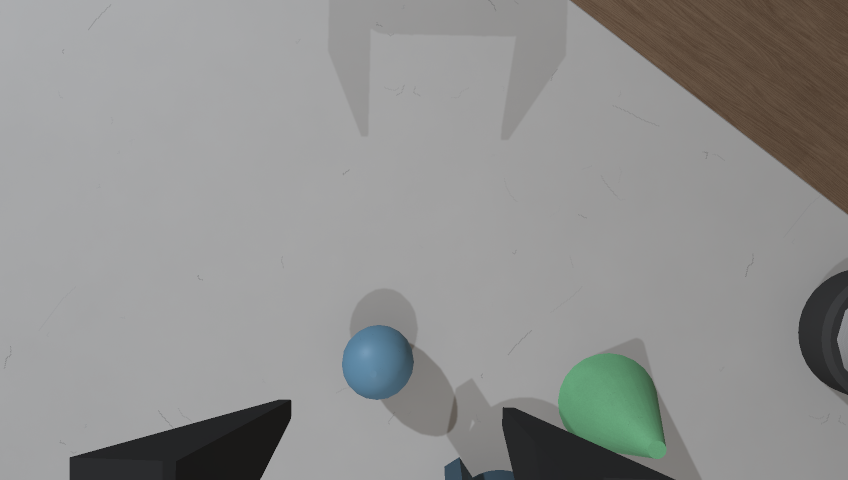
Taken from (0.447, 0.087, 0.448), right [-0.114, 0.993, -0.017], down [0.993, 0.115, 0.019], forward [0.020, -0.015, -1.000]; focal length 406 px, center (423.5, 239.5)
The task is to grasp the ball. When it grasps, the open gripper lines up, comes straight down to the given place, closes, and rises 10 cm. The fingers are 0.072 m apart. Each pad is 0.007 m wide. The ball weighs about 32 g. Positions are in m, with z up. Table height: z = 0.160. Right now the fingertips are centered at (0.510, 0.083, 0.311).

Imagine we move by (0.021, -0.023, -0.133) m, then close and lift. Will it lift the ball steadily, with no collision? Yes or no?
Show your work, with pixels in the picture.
Open fingertips: (322, 349) and (429, 352)
Their height above the table: 0.018 m
Way in: clear.
The fingers overlap it by 0.029 m from their tips.
Width at the pads: 0.046 m
Once gripped, the pads press on it head-on.
Weight: about 32 g
Center of mass: (378, 361), 0.005 m horizontally from the middle of where it's gripped
The pads can hold that.
Answer: Yes

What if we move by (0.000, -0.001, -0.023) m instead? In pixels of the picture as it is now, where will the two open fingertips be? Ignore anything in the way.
(309, 383) and (490, 389)

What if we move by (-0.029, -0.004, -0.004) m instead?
(292, 320) and (497, 326)

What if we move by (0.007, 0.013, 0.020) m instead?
(308, 466) and (555, 476)
